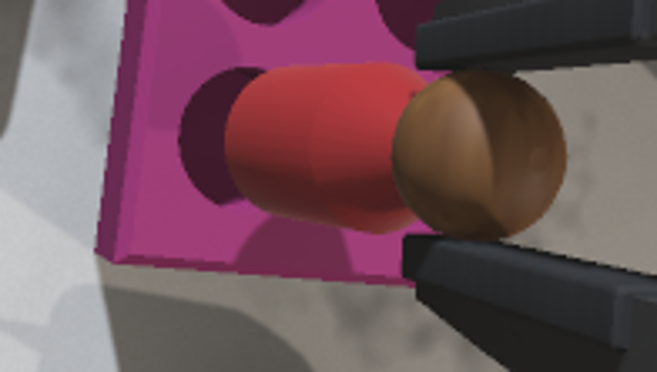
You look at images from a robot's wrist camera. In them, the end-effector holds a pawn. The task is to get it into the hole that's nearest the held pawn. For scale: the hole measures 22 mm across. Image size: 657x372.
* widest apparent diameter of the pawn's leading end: 143 px
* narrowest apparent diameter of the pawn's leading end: 123 px
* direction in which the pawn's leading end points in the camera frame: [-0.54, -0.04, 0.84]
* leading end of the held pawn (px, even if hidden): (290, 141)
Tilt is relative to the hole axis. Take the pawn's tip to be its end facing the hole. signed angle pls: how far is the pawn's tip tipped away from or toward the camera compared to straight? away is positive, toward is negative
-9°
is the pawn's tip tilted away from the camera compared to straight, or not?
no
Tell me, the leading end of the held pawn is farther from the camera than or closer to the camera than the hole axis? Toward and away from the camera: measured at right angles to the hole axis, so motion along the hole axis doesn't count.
farther
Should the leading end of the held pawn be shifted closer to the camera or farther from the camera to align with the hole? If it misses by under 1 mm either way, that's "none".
closer
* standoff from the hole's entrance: 12.4 mm
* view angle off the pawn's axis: 31 degrees
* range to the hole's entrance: 16.2 cm
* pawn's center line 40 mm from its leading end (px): (475, 155)
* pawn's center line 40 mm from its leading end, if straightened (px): (427, 150)
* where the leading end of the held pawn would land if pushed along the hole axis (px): (260, 139)
